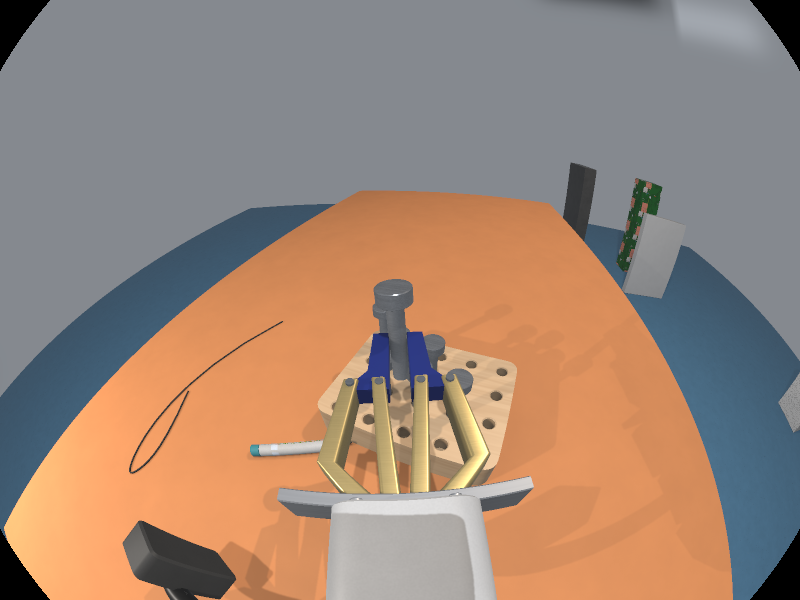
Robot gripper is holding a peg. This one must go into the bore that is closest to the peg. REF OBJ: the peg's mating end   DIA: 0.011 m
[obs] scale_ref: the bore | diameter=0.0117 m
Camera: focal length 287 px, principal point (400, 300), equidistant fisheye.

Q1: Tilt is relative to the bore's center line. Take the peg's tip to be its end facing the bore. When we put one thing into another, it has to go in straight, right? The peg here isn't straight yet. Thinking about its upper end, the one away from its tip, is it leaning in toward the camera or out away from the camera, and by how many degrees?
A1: Out away from the camera, 6 degrees.
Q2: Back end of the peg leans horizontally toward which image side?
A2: Left
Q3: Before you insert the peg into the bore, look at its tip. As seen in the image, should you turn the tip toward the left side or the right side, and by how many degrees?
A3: The left side, 2 degrees
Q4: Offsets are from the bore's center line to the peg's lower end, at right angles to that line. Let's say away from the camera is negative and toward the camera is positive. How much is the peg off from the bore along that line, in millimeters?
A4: -1.6 mm
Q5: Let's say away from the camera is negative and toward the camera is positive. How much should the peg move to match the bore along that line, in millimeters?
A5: +1.6 mm
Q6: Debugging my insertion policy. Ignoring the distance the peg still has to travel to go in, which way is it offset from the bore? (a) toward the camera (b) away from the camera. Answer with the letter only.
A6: b
